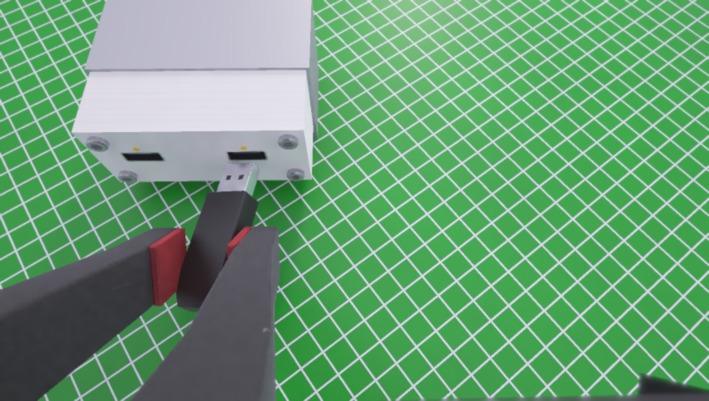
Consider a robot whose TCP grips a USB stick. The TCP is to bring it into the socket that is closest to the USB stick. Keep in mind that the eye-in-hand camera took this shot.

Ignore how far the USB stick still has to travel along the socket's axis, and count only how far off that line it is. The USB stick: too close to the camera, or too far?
Too far
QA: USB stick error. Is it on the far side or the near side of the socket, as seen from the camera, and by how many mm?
Far side, 3.7 mm
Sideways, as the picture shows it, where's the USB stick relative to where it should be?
Too far left
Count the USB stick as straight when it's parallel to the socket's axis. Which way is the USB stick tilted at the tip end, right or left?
Right
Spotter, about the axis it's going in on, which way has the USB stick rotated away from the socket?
Counterclockwise
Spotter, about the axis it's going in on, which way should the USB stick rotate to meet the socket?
Clockwise
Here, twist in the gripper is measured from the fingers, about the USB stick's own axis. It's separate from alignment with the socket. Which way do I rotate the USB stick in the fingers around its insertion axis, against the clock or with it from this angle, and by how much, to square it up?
With the clock, 22.4°
